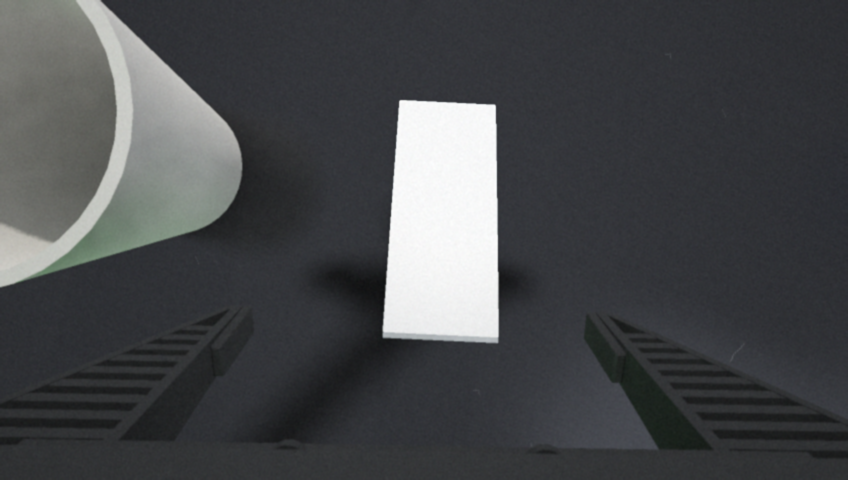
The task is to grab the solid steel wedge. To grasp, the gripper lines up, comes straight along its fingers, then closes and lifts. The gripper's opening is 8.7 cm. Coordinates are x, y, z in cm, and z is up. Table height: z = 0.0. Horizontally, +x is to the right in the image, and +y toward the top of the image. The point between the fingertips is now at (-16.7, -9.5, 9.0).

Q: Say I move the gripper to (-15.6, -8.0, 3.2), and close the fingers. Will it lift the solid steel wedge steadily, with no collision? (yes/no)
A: yes

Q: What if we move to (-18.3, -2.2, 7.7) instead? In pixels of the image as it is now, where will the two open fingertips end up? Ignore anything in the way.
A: (209, 53) and (516, 60)

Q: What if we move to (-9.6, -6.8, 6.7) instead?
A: (508, 217) and (792, 222)

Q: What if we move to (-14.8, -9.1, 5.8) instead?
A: (344, 290) and (613, 295)

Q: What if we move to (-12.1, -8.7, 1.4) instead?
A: (426, 266) and (640, 270)

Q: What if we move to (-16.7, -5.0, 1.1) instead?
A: (313, 176) and (526, 180)

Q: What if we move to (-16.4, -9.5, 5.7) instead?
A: (294, 301) and (562, 306)

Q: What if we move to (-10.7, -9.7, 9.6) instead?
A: (484, 330) and (829, 336)
